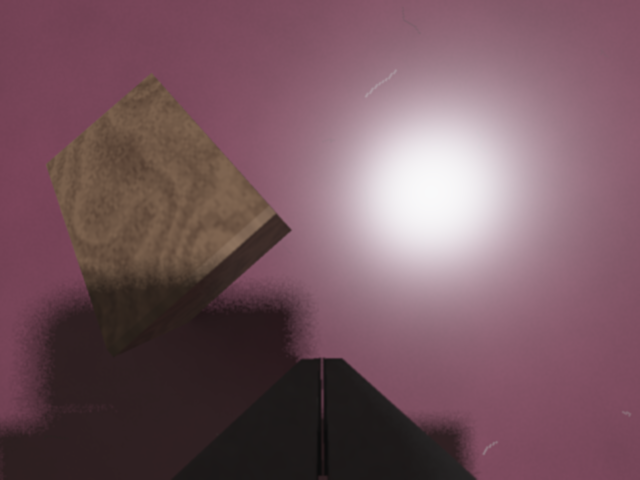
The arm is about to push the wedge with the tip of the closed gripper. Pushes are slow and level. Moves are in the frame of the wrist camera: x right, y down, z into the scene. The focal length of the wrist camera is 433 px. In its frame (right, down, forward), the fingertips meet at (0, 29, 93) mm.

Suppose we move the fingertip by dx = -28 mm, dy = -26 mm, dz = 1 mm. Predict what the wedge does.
It slides along with almost no turn.

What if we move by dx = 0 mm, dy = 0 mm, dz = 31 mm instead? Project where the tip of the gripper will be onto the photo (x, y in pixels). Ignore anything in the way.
(321, 341)

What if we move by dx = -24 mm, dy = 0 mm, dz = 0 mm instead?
(209, 375)

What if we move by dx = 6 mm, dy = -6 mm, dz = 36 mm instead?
(343, 316)
